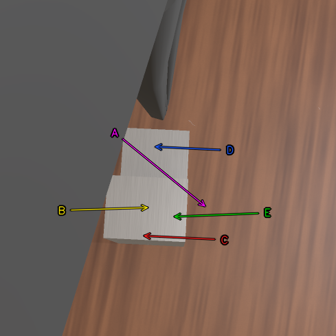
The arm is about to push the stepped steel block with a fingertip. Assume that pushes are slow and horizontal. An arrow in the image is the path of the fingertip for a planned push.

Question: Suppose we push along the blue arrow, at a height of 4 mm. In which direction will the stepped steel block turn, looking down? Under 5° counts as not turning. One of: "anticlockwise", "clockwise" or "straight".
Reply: anticlockwise
